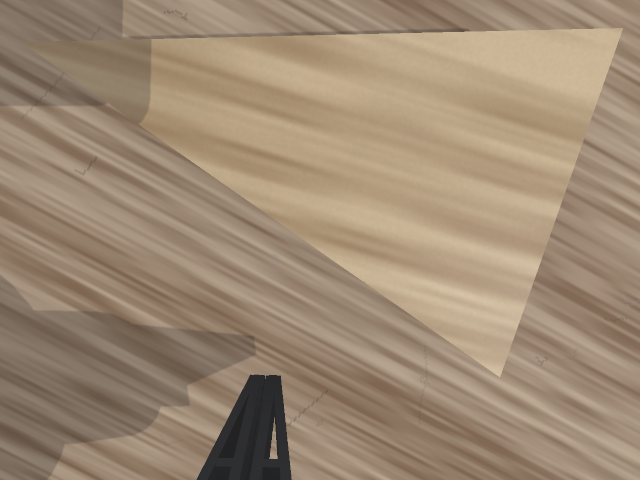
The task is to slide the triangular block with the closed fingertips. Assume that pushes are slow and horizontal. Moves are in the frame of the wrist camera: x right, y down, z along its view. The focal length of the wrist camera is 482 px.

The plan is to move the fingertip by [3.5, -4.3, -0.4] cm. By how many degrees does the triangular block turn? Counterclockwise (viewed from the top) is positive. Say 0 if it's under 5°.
20
